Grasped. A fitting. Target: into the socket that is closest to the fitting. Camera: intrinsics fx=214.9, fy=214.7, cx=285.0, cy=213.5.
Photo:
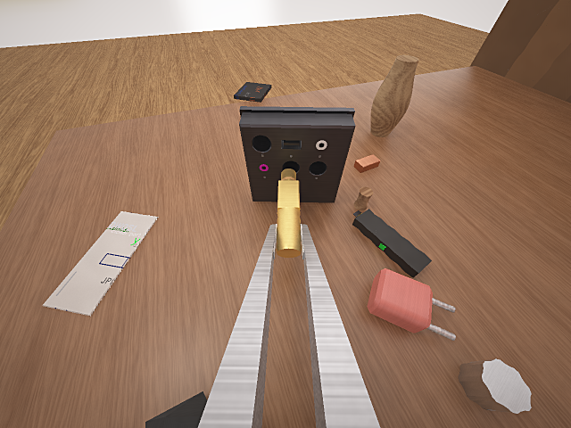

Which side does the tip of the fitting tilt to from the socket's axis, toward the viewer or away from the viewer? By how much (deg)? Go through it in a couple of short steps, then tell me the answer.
Tip at [288, 173]
50 mm back along its center line: [288, 223]
If it were straight, that would be at [287, 219]
The difference has a component of 3.9 px away from the viewer
At about 0.81 px/mm, that's 3.9 / 0.81 = 4.8 mm
Its back end leans asin(4.8 / 50) = 6° that way, so its tip points toward the viewer
Final answer: toward, 6 deg
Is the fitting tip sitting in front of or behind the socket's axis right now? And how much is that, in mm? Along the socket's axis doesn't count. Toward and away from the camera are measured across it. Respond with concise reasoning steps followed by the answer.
Tip at [288, 173], socket at [290, 168]
Gap along the axis ≈ 6.0 mm
Pushed straight in, it lands at [288, 169]
Its miss has a component of 0.8 px away from the viewer
Scale that way ≈ 0.88 px/mm
Offset = 0.8 / 0.88 = 0.9 mm
Final answer: behind, 0.9 mm
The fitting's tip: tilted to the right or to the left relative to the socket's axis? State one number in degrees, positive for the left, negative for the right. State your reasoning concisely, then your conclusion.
Tip at [288, 173]
50 mm back along its center line: [288, 223]
If it were straight, that would be at [287, 219]
The difference has a component of 1.1 px to the right
At about 1.36 px/mm, that's 1.1 / 1.36 = 0.8 mm
Its back end leans asin(0.8 / 50) = 1° that way, so its tip points to the left
Final answer: 1
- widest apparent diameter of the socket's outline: 17 px
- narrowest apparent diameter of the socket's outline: 13 px
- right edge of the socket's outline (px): [299, 168]
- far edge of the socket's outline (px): [290, 174]
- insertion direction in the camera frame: [0.02, -0.78, 0.62]
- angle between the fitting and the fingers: 27 deg
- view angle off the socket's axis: 40 deg
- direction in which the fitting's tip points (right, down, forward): [0.01, -0.84, 0.54]
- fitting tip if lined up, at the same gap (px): [290, 172]
